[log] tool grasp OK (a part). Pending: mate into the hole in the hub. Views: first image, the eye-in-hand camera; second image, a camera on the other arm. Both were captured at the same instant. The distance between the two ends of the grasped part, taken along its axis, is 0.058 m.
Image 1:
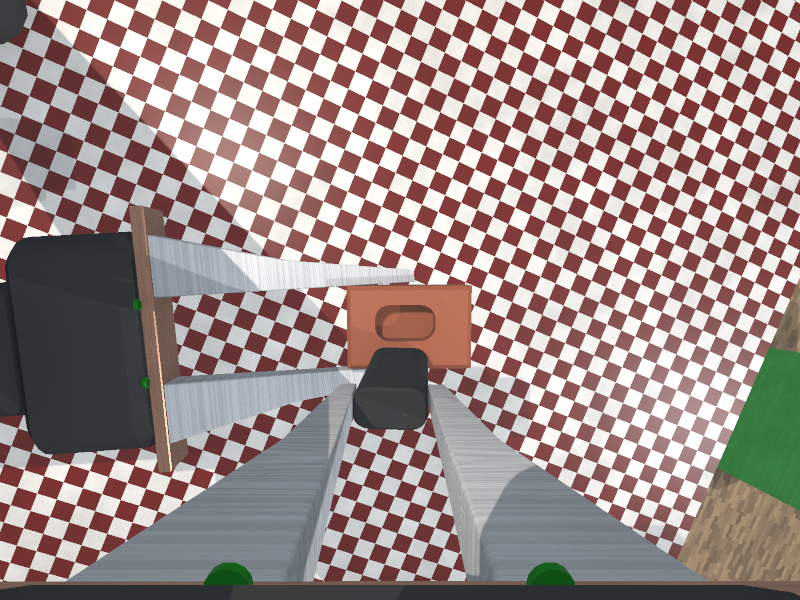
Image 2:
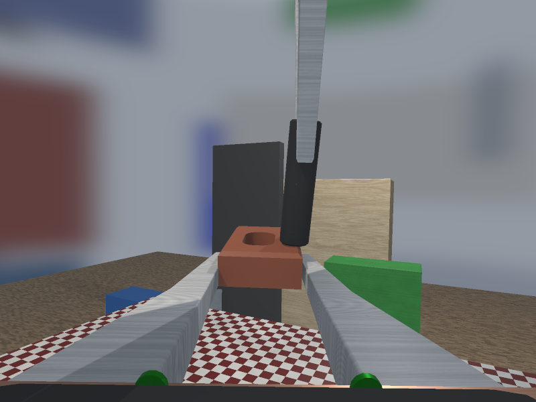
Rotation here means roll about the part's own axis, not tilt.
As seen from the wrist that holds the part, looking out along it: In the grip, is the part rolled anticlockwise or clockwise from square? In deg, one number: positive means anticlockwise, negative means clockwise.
0.1
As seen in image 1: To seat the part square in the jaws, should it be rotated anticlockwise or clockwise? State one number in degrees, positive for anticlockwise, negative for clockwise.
-0.1
